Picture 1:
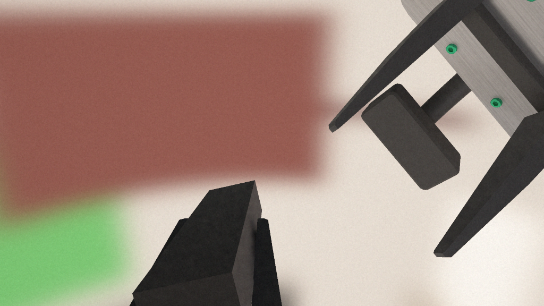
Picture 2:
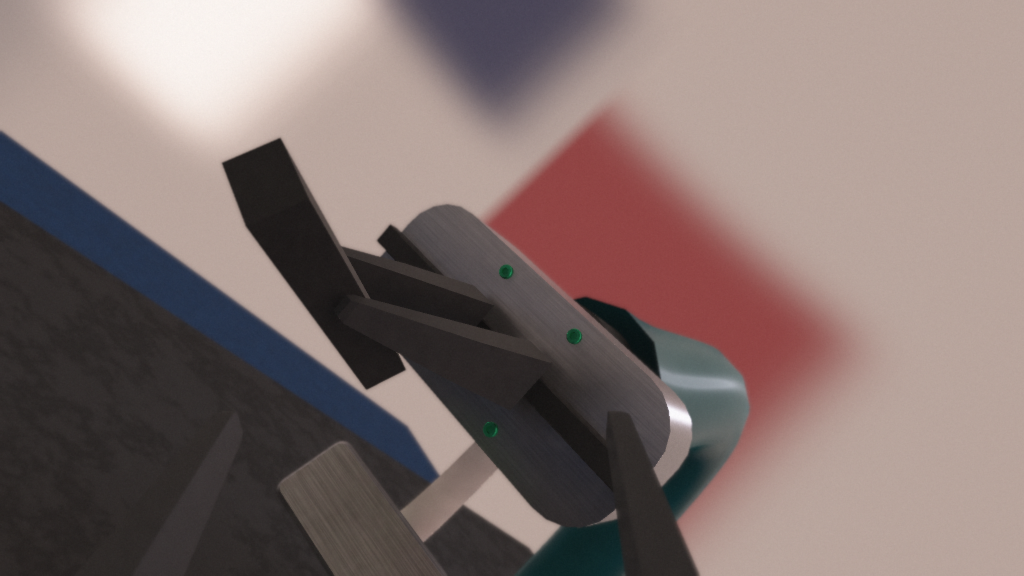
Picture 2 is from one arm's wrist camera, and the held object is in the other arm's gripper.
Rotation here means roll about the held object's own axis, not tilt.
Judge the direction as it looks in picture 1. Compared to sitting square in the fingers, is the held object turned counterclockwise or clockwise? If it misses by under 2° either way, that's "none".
counterclockwise
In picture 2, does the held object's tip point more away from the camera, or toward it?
toward
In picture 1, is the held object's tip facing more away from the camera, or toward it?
away
